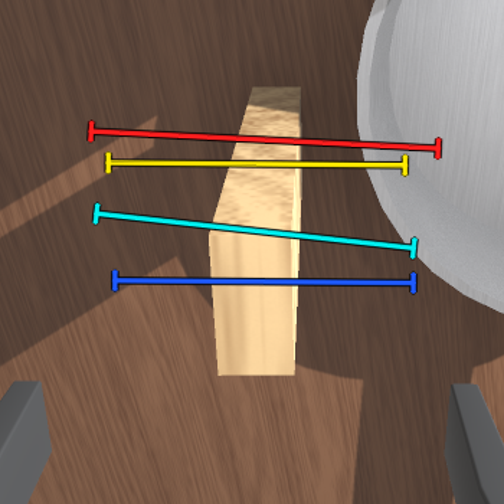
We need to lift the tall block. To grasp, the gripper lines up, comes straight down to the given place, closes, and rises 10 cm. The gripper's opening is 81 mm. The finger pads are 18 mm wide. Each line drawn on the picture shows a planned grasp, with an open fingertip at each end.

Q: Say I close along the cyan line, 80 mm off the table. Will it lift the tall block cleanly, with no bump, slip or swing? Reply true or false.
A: true
